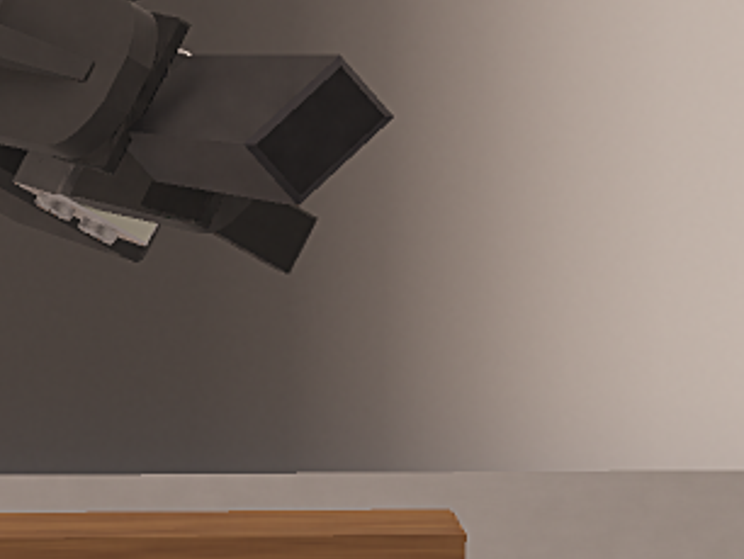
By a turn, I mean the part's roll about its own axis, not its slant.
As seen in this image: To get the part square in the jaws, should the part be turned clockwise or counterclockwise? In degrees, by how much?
Counterclockwise, 19°
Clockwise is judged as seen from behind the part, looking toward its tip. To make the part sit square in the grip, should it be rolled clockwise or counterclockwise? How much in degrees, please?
Clockwise, 19°
